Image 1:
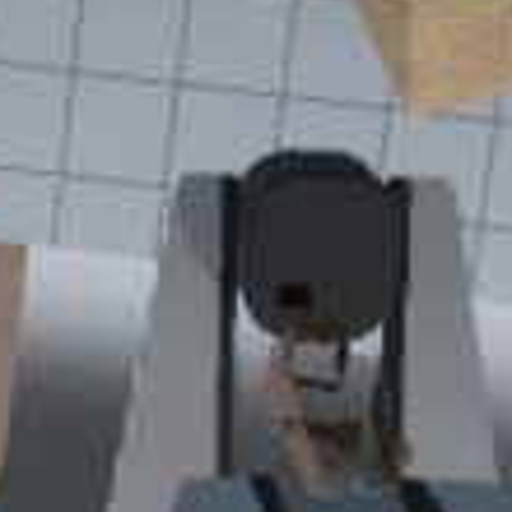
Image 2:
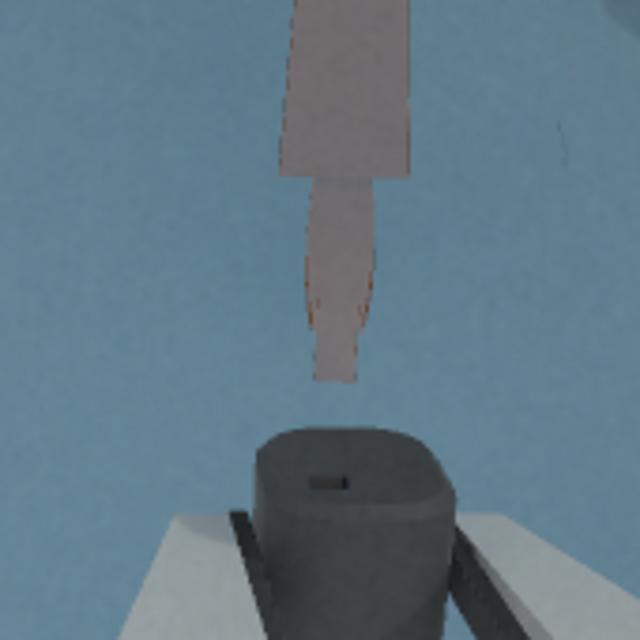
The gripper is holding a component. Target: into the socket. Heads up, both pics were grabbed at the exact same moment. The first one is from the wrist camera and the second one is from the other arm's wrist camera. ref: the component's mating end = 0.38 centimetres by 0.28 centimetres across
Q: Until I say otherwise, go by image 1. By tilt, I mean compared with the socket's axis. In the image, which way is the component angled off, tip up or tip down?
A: Tip up
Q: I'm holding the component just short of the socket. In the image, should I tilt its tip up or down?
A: Down
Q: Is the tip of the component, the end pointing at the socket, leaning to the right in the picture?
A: Yes
